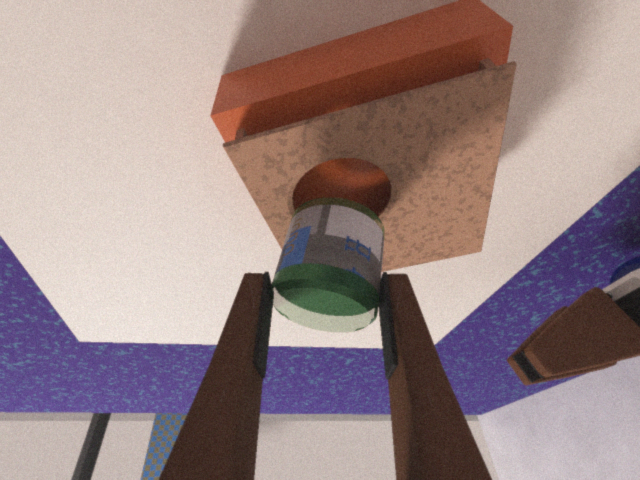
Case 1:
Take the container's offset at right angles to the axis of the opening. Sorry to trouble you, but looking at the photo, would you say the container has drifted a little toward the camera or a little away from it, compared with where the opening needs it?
away
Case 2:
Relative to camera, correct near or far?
Near
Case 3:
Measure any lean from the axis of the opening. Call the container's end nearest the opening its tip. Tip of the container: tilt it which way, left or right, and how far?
15° to the left
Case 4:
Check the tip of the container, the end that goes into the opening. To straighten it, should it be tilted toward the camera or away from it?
Away from it
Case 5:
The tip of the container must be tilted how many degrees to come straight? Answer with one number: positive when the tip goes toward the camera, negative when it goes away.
-2°
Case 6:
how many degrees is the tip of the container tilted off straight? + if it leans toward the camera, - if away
+2°
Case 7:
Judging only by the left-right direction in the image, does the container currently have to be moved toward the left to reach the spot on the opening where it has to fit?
No
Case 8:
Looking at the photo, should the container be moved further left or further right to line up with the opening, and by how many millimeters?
Further right, 3.2 mm
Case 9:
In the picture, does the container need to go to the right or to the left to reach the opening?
It needs to go to the right.
